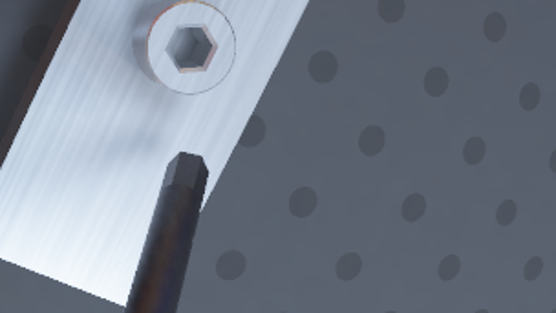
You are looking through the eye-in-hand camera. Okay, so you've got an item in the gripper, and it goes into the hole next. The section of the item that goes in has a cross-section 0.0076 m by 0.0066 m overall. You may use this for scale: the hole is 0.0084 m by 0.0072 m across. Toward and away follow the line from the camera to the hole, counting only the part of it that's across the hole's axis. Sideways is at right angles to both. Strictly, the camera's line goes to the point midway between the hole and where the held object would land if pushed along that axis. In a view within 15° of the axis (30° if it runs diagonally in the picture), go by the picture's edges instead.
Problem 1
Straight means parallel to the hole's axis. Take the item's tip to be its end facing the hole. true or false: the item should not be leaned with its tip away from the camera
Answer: true

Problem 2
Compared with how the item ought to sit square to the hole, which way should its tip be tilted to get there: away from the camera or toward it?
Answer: Toward it

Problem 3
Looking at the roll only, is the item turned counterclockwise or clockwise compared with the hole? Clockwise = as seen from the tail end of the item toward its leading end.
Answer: clockwise

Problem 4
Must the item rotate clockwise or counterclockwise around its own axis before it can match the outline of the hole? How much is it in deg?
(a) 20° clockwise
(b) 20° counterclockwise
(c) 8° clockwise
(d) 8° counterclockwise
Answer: d

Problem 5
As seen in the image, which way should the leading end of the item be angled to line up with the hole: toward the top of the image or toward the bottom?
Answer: bottom

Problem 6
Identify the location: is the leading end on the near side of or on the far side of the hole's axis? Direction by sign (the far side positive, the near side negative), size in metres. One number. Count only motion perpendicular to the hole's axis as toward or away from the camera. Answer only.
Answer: +0.0097

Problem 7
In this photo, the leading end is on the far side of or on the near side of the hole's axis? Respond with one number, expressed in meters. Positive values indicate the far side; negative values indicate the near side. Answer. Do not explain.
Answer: +0.0097
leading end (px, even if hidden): (189, 166)
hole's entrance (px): (192, 48)
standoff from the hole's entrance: 0.0030 m
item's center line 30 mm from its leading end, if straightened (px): (250, 218)
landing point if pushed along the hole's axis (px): (183, 162)
